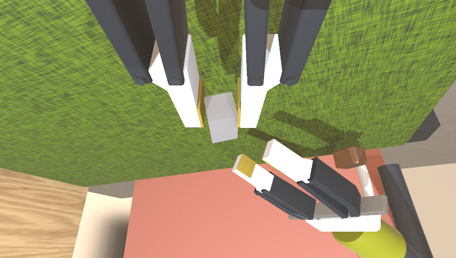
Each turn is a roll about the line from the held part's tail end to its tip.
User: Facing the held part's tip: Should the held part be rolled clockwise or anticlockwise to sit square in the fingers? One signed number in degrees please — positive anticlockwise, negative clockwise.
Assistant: 14

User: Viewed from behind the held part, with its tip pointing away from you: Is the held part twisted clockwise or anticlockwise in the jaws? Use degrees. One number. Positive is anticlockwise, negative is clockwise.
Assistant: 14

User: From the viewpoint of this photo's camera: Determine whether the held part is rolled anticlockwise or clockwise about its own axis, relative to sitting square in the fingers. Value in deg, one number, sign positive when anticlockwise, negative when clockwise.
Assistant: 14

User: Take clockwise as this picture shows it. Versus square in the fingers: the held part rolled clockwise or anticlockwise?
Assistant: Anticlockwise
